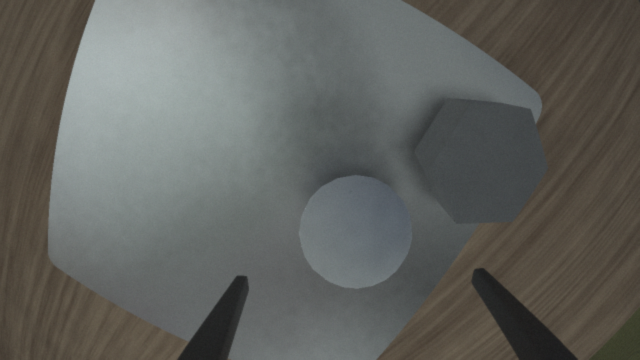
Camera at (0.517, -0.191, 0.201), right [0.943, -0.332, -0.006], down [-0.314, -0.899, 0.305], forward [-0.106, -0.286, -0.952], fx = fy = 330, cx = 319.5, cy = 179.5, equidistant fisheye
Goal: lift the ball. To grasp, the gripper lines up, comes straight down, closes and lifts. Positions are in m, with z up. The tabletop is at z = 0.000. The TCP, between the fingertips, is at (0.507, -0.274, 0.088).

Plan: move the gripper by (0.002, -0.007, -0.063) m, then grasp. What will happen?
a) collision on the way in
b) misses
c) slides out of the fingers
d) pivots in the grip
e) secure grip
e

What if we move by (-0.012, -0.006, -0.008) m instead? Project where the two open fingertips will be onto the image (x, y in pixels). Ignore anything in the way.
(234, 288) and (443, 284)

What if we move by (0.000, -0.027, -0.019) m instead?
(278, 303) and (464, 294)
